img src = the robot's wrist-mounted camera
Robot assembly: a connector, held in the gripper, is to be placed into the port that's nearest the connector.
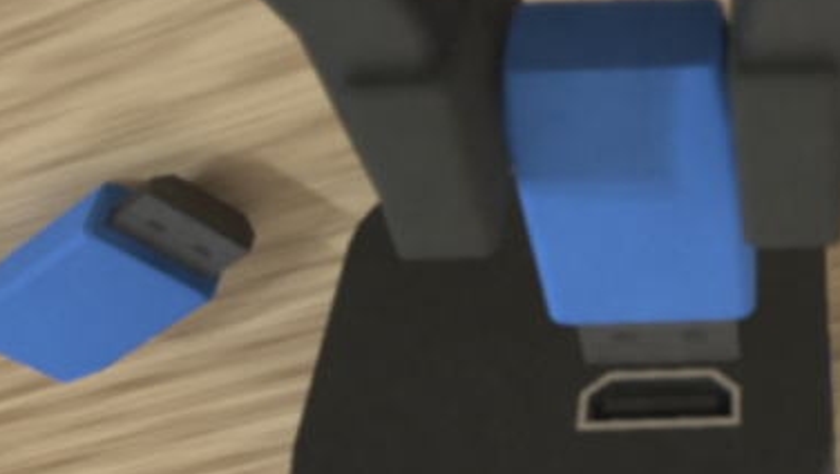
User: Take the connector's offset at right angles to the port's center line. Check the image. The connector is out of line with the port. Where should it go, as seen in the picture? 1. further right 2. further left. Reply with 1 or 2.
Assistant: 2
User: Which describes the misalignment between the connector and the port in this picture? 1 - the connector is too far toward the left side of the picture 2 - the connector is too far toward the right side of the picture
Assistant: 2
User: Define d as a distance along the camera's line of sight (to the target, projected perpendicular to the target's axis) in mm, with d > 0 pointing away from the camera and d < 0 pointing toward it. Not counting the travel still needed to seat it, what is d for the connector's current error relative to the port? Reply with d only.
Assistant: -1
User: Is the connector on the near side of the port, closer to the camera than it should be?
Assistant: Yes
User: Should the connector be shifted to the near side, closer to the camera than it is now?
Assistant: No
